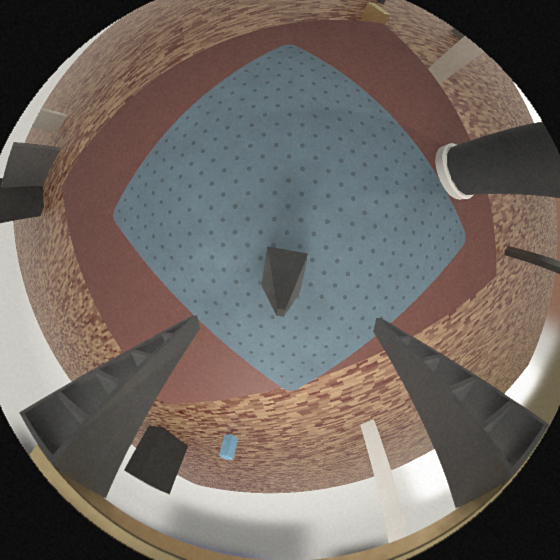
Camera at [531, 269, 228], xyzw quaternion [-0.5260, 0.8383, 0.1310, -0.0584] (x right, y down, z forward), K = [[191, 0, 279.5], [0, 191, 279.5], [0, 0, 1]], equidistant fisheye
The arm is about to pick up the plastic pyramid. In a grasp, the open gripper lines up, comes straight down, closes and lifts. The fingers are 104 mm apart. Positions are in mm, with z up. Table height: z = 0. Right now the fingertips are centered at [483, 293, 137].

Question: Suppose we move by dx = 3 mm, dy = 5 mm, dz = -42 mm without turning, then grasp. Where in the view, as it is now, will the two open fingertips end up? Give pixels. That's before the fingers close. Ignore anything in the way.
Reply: [214, 296] and [346, 298]

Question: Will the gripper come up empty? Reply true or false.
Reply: false

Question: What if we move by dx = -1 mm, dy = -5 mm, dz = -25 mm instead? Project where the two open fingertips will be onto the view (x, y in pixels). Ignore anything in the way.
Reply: [218, 304] and [367, 306]

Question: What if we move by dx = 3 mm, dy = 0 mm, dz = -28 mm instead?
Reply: [212, 300] and [358, 302]

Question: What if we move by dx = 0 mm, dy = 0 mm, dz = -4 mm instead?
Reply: [201, 319] and [371, 321]

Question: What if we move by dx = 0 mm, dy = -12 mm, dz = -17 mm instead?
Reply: [223, 303] and [380, 304]
